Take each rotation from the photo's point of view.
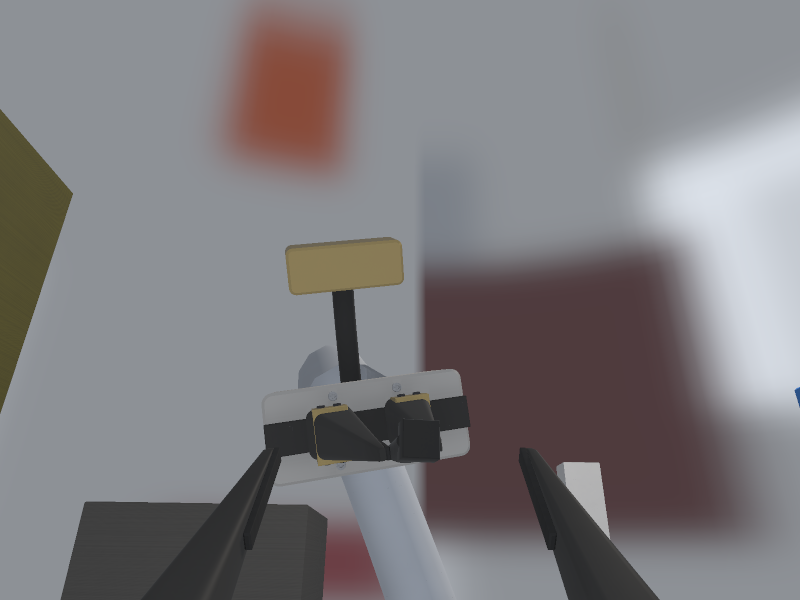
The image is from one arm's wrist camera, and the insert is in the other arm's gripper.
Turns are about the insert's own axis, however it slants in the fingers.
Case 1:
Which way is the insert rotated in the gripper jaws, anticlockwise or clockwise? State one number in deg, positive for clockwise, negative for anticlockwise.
+11
